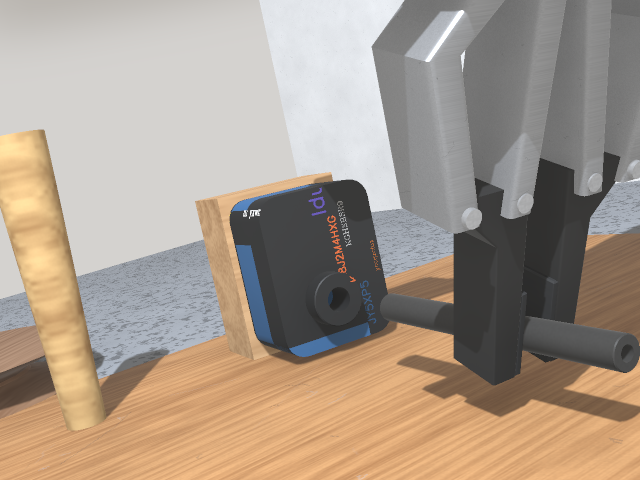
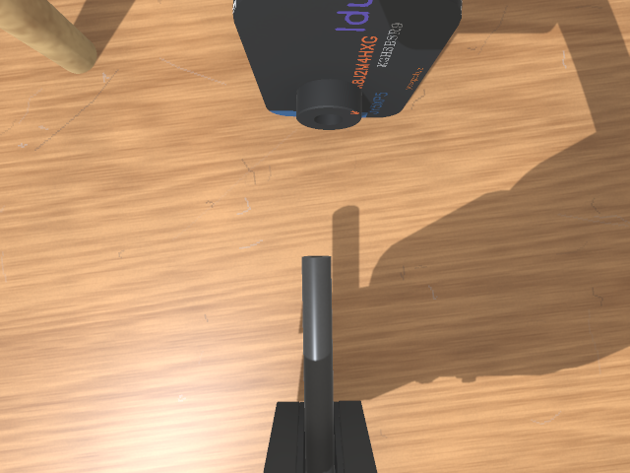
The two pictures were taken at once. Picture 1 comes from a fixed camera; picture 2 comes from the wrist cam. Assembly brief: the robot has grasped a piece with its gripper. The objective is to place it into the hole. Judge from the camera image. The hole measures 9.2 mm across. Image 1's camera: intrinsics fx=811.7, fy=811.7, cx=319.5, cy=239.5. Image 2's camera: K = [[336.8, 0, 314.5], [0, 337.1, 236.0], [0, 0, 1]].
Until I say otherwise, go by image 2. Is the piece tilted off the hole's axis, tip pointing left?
yes
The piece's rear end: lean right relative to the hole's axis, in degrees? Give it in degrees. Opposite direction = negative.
2
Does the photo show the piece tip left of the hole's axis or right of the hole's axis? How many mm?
3 mm left
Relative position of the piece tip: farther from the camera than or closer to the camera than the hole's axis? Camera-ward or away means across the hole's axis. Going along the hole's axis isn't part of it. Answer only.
closer
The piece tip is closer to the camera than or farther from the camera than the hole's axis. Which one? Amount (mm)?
2 mm closer
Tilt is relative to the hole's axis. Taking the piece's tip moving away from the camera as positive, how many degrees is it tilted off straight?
-2°
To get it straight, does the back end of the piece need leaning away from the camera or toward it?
Toward the camera
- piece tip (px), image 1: (391, 307)
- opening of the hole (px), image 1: (339, 299)
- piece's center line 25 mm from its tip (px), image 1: (439, 316)
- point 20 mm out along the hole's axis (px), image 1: (366, 303)
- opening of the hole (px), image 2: (328, 119)
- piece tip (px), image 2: (316, 256)
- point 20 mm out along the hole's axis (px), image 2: (327, 185)
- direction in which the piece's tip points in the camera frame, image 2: [-0.02, -1.00, -0.03]
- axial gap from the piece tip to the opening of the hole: 42 mm
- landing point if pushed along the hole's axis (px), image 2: (318, 117)
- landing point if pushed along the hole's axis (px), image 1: (331, 297)
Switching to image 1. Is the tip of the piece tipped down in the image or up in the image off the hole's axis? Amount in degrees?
1° up
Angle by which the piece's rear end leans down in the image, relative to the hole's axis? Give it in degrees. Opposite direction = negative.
1
